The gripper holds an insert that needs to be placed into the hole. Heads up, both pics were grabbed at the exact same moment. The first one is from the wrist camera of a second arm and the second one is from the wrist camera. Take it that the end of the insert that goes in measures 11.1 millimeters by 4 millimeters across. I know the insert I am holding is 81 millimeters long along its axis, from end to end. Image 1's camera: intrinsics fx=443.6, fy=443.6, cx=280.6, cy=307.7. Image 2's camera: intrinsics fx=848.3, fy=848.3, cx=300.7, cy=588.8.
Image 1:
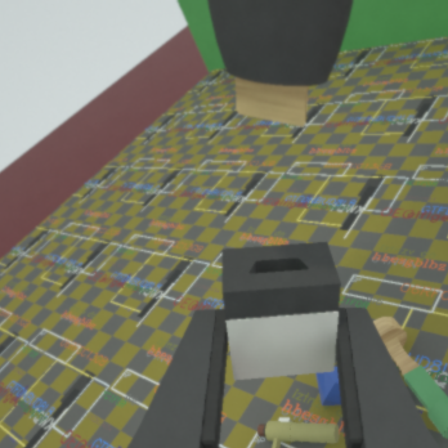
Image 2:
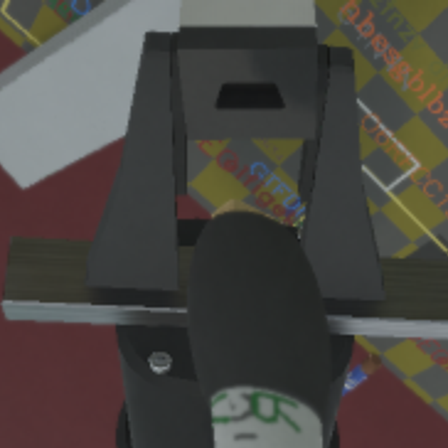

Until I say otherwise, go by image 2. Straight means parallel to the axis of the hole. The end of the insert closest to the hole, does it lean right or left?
It leans left.

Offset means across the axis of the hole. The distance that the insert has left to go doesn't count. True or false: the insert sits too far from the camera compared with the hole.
True

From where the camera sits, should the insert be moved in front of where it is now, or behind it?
in front

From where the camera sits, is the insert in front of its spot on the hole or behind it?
behind

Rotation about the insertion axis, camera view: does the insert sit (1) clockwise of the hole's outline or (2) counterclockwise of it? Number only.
1

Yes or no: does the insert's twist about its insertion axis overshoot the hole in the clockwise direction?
Yes
